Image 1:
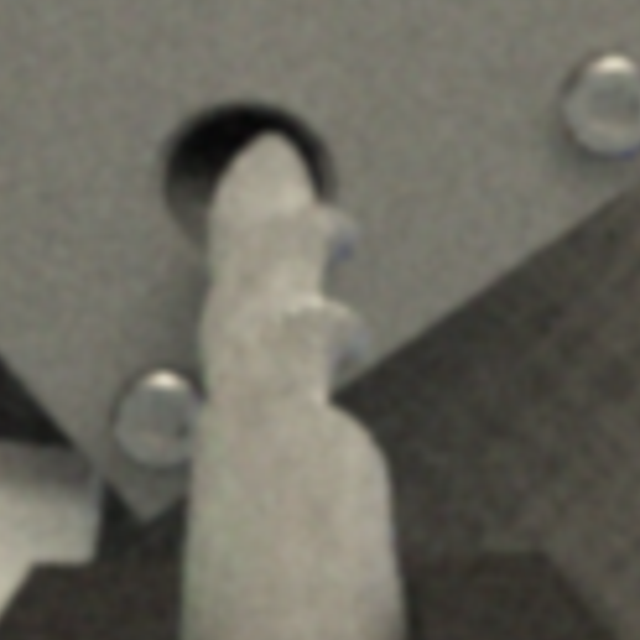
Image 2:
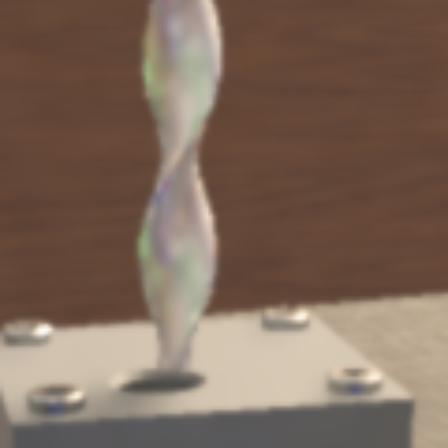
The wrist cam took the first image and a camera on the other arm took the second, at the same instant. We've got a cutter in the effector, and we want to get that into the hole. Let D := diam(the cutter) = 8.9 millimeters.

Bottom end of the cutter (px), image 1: (282, 202)
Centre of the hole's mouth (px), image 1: (243, 189)
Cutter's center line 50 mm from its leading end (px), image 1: (287, 441)
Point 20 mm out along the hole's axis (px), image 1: (248, 312)
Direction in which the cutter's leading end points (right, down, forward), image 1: [-0.12, -0.21, 0.97]
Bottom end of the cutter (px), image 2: (174, 366)
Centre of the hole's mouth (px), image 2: (157, 381)
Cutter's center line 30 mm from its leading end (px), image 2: (180, 103)
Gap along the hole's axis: 2.0 mm
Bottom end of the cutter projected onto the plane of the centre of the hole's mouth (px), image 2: (175, 383)
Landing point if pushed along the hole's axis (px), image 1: (281, 191)
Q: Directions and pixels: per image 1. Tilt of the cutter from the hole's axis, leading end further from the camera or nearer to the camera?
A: Further
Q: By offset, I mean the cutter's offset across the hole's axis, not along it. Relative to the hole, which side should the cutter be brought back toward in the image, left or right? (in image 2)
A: Left
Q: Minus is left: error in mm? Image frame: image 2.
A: 2.0 mm
